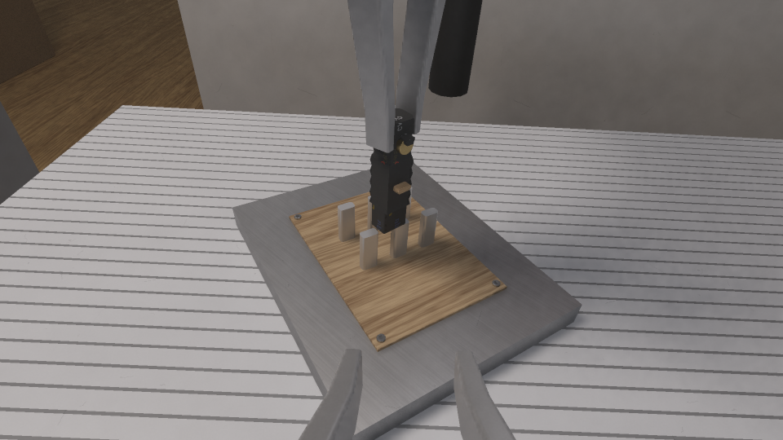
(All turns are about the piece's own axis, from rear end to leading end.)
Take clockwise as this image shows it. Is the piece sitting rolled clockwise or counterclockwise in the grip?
Clockwise

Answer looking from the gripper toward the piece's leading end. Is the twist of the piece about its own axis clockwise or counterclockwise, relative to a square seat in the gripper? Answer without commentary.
Clockwise

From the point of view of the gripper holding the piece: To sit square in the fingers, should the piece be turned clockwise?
No

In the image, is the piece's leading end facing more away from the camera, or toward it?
Away
